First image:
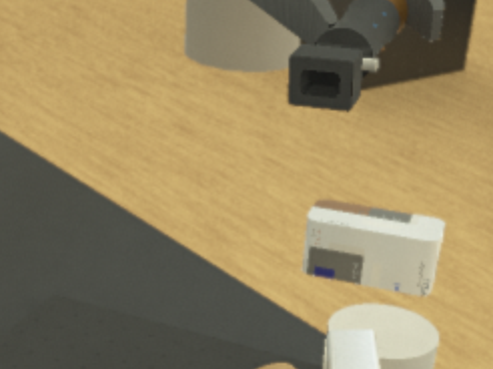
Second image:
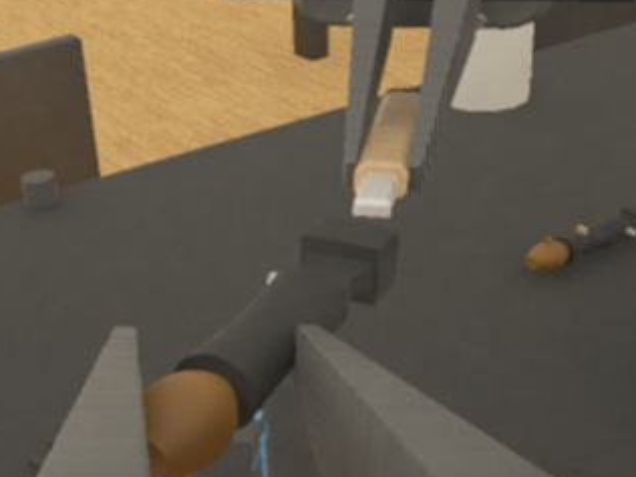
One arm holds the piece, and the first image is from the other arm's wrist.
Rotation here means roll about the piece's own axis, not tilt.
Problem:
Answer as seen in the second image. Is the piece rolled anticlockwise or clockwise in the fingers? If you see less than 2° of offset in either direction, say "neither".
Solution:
Anticlockwise

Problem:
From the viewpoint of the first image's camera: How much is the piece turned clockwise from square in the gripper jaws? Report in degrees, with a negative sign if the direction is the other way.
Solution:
3.9
